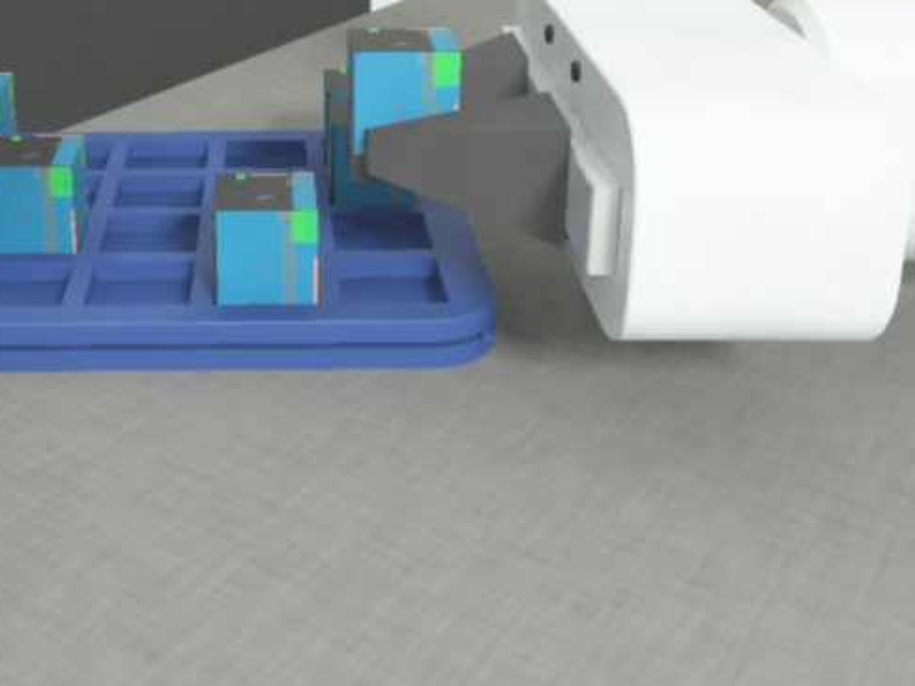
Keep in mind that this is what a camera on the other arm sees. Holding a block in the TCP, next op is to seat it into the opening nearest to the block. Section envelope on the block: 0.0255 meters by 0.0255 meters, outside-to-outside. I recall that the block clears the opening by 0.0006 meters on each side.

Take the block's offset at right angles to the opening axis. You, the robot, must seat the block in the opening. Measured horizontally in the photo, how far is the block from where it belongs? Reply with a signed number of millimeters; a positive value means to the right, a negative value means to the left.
+1.6 mm
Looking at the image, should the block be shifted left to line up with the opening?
Yes
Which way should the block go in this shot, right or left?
It should go left.
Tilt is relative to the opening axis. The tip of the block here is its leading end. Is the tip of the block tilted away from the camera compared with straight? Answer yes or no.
no
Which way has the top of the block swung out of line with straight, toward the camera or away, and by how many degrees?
Away from the camera, 2°
